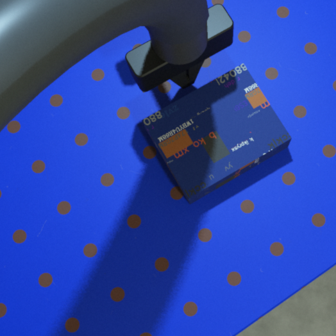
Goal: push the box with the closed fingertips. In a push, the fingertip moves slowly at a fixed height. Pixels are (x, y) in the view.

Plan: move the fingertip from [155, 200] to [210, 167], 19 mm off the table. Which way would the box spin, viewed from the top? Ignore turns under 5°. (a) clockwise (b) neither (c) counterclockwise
c
